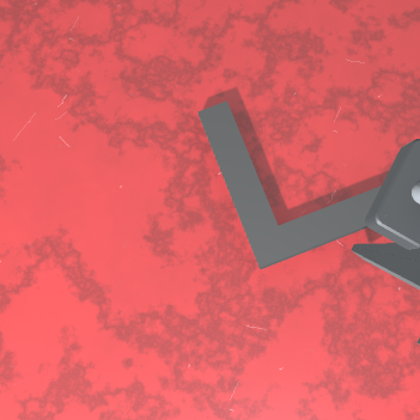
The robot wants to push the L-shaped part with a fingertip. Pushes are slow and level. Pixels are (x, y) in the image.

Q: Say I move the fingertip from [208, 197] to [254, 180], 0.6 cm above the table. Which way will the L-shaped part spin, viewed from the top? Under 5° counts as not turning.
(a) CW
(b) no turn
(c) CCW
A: a
